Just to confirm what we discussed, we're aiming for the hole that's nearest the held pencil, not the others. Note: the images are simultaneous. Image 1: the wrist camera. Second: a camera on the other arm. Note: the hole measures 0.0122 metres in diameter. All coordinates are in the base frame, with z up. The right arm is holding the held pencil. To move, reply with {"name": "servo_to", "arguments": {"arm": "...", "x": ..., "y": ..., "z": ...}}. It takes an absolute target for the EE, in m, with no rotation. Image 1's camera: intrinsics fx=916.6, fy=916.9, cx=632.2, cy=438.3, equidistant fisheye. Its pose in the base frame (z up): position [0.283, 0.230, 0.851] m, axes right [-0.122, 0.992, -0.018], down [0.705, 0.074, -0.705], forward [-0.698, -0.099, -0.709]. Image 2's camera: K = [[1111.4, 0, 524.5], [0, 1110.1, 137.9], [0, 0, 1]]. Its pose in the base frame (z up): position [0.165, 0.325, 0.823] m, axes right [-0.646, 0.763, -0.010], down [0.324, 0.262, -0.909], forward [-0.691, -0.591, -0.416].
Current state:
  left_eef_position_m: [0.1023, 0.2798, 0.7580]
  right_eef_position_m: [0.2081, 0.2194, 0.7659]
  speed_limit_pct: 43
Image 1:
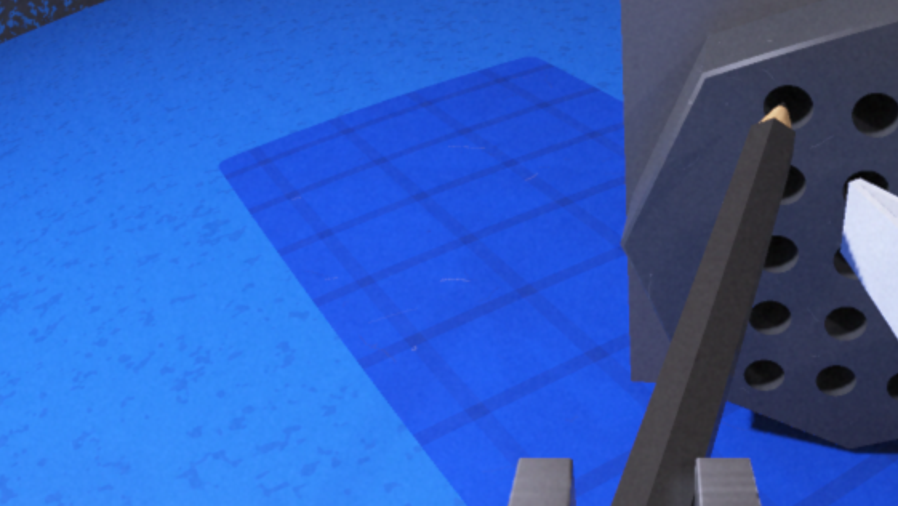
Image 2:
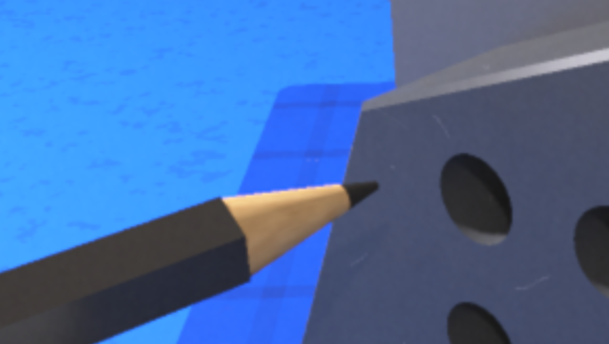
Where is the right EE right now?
[0.2081, 0.2194, 0.7659]
